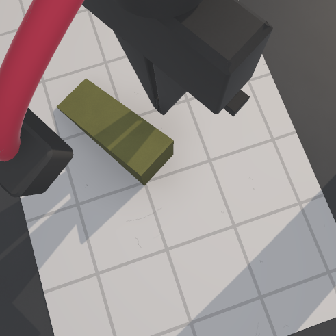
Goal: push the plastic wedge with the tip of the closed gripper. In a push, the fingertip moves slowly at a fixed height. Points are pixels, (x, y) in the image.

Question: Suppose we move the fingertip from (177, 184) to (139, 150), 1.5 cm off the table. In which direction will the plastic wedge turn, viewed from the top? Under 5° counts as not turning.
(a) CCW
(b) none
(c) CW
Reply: b
